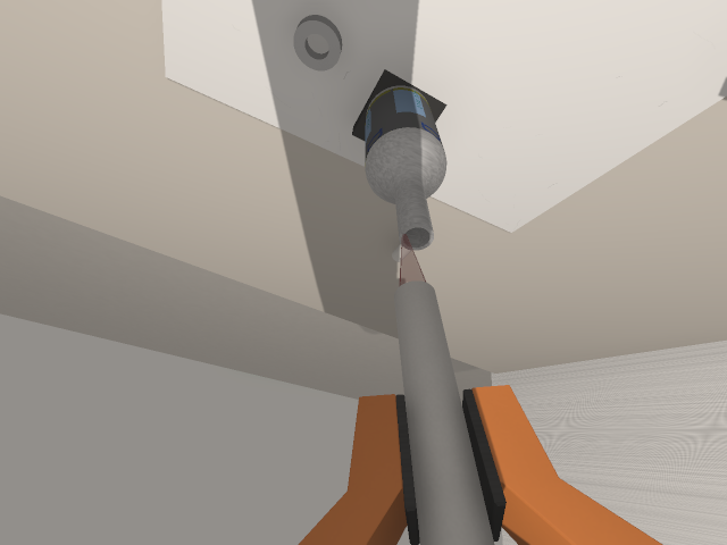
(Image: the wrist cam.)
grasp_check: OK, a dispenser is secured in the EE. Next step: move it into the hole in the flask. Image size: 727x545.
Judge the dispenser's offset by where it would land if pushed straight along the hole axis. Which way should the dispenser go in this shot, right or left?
It should go right.
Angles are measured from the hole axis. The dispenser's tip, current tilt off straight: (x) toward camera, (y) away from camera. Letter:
y
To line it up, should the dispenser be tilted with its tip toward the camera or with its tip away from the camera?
Tilt it 4° with its tip toward the camera.
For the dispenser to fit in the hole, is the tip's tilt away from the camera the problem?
Yes
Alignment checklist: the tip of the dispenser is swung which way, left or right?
left
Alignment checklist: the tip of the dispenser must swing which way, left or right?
right
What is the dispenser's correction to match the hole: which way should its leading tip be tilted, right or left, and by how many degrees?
Right, 2 degrees
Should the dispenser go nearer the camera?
No
